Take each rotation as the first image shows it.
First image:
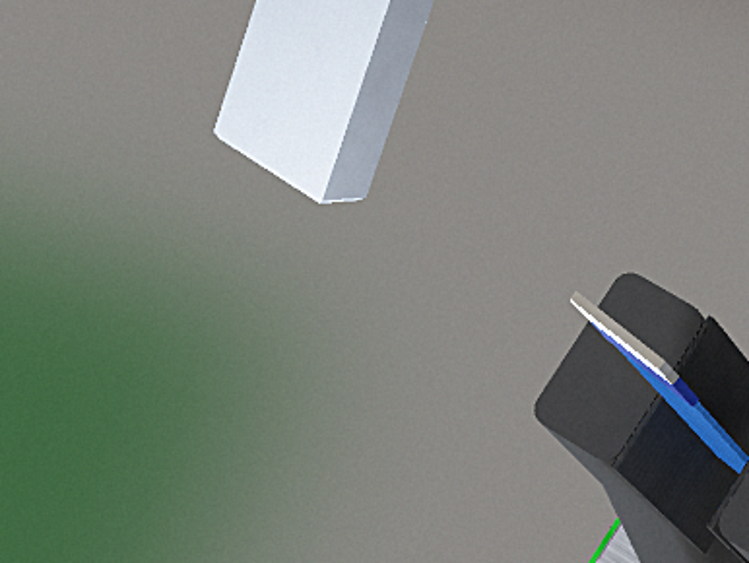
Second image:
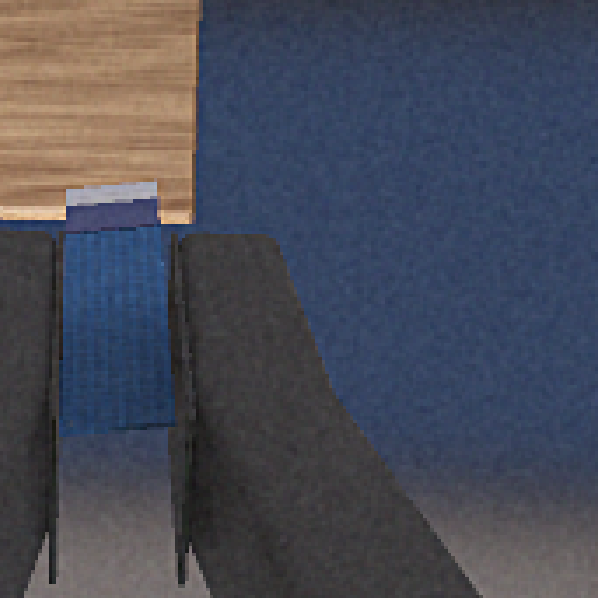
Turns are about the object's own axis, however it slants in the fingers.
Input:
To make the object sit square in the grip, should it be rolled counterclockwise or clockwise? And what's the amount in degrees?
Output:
counterclockwise, 7°

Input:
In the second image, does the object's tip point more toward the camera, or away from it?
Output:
away
